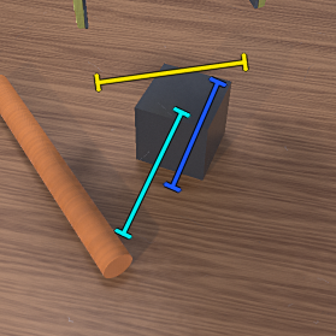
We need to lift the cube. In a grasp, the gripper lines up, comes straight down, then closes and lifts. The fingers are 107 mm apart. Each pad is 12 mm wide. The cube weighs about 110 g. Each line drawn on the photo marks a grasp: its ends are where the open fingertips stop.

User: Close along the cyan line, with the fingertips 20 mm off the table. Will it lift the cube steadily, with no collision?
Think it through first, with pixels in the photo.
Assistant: Open fingertips: [123, 233] and [181, 112]
Way in: a finger hits the cube at [175, 78].
Answer: No
